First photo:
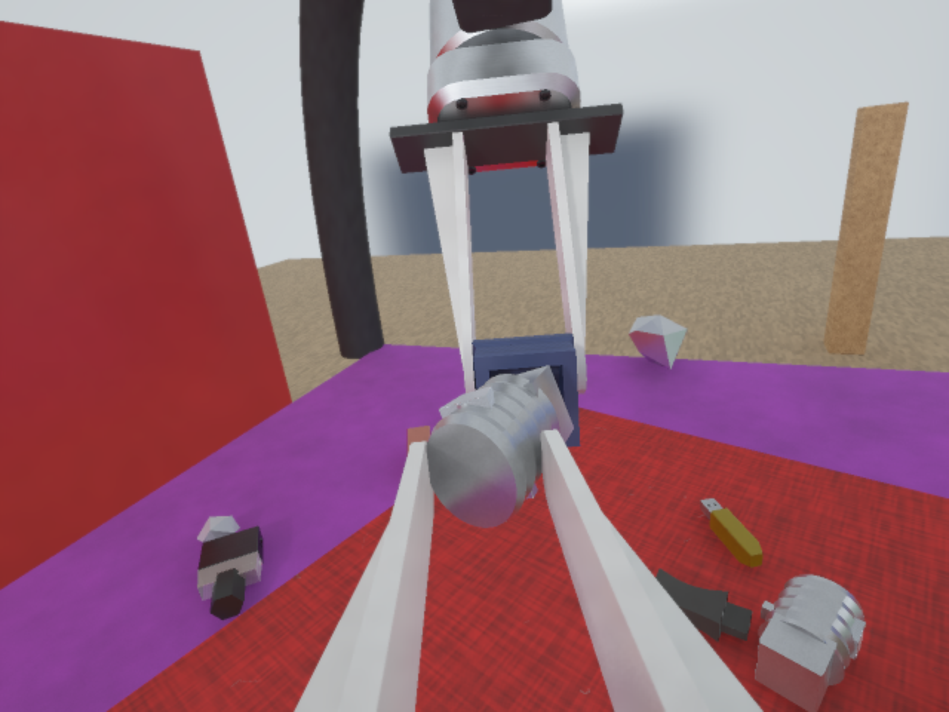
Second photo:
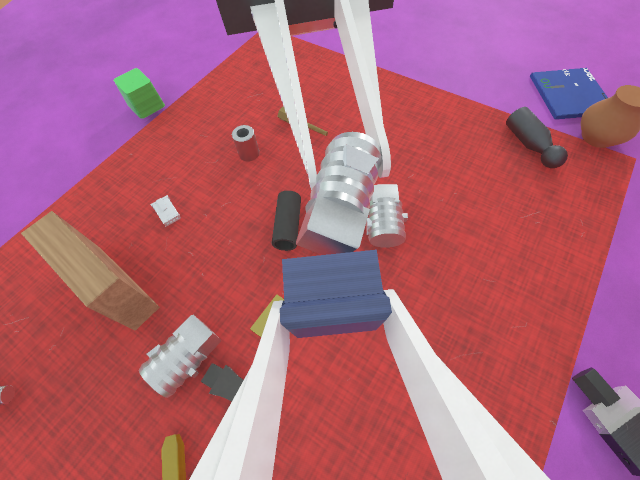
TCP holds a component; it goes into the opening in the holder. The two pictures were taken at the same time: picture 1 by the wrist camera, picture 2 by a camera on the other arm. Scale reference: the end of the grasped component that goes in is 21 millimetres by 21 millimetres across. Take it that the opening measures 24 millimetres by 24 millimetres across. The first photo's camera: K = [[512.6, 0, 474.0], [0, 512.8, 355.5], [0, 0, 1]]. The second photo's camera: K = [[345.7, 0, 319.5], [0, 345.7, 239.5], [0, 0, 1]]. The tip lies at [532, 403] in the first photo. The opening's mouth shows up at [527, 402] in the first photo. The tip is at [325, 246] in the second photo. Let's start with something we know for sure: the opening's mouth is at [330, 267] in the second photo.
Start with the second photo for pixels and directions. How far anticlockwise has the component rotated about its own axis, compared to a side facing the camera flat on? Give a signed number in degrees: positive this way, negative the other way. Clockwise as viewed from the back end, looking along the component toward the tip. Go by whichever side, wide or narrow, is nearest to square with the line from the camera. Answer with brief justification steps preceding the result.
Across its tip, its midline runs from [301, 237] to [348, 255]
Square to the camera, that would run from [300, 239] to [349, 254]
So it's rolled about 10° anticlockwise
So: +10
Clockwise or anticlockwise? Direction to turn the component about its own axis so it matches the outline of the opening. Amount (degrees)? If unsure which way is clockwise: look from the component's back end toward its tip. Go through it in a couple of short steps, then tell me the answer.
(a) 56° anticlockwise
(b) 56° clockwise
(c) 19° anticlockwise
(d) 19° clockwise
Across its tip, its midline runs from [301, 237] to [348, 255]
Matched to the opening, that would run from [301, 240] to [349, 253]
So it's rolled about 19° anticlockwise
So: d
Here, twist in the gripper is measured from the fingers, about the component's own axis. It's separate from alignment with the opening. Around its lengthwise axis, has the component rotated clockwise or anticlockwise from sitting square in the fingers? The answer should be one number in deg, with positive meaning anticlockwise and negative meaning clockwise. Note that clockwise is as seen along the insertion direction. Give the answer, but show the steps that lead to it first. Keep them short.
Across its tip, its midline runs from [301, 237] to [348, 255]
Square in the fingers, that would run from [301, 240] to [349, 253]
So it's rolled about 19° anticlockwise
So: +19
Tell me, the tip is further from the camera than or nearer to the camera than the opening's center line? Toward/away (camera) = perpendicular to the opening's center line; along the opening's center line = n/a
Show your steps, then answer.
The second photo: tip at [325, 246], opening at [330, 267]
The first photo: tip at [532, 403], opening at [527, 402]
Let g be the gap along the axis, d the offset away from the second photo's camera, and s the offset to the right in the second photo
s ≈ -1.1 mm
In the second photo it looks 8.3 mm out along the axis: 0.96 g - 0.28 d = 8.3
In the first photo it looks 0.5 mm out along the axis: 0.32 g + 0.94 d - 0.09 s = 0.5
Solving: g = 8.0 mm, d = -2.3 mm
So: Nearer
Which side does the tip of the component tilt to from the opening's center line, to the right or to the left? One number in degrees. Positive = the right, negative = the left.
-22
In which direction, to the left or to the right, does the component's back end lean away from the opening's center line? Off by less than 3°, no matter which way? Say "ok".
Right
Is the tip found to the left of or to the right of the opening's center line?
Left
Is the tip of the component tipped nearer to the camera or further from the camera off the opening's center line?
Nearer
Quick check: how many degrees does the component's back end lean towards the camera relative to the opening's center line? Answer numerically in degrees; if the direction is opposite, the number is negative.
-3
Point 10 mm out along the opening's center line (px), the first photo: [529, 412]
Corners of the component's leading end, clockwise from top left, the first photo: [493, 382], [549, 366], [572, 425], [516, 438]
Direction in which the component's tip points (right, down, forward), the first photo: [0.41, -0.28, 0.87]
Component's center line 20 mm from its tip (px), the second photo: [338, 203]
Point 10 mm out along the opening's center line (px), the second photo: [327, 243]
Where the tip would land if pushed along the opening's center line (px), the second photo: [327, 266]
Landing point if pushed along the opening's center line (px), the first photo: [530, 395]
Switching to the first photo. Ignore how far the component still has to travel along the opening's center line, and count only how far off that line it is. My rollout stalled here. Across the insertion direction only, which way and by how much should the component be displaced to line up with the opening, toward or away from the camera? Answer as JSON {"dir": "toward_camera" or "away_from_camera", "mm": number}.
{"dir": "away_from_camera", "mm": 2.2}
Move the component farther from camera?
Yes
